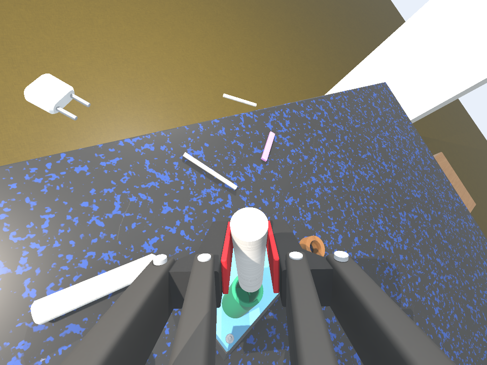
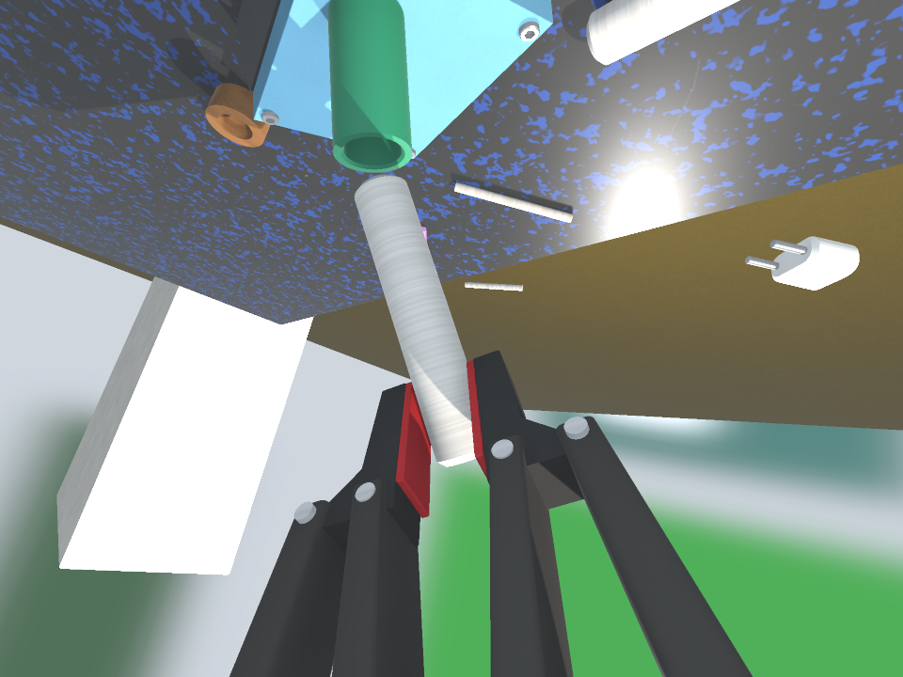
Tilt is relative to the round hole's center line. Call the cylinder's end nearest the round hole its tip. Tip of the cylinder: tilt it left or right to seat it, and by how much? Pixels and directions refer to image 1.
Left by 15°
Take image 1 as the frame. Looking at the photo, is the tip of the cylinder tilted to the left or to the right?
To the right.
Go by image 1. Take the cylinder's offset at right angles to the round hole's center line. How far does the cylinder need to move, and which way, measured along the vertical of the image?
3.6 mm toward the bottom
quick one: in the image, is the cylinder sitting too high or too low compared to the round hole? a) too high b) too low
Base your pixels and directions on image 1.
a
